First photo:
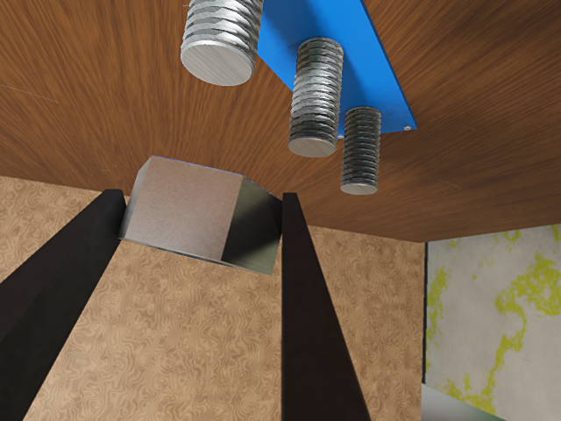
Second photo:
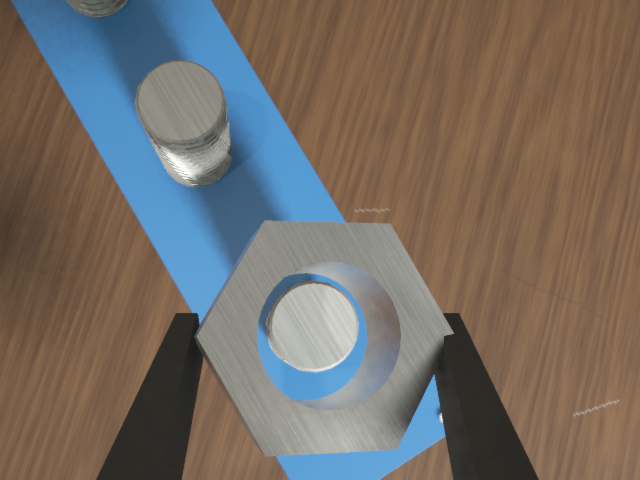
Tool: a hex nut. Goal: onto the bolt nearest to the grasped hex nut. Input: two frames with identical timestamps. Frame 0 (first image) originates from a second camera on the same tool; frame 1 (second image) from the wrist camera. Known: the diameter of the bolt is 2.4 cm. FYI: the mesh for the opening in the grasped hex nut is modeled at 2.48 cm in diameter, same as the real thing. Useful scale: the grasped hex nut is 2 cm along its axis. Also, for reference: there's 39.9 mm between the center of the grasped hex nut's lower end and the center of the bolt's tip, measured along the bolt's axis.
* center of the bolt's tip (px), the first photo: (217, 66)
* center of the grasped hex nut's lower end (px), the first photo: (212, 187)
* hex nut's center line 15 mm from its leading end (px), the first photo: (198, 237)
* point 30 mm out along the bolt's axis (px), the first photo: (203, 156)
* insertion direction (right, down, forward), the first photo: [0.11, -0.97, 0.21]
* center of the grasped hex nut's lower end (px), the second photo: (306, 335)
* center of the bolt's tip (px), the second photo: (314, 325)
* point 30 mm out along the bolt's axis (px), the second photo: (326, 322)
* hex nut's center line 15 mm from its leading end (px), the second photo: (323, 335)
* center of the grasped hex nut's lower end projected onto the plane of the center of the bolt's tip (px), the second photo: (295, 336)
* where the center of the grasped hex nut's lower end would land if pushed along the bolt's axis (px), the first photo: (231, 63)
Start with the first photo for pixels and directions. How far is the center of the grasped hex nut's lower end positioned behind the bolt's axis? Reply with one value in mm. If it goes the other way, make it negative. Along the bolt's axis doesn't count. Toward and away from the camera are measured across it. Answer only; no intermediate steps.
-3.8
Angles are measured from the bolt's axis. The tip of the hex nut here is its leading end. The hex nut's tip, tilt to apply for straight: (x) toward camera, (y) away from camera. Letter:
y
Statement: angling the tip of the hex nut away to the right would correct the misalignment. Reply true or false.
false
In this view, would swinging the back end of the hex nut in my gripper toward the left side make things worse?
Yes
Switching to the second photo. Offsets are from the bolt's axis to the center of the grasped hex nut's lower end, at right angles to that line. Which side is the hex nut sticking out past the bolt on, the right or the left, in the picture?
left
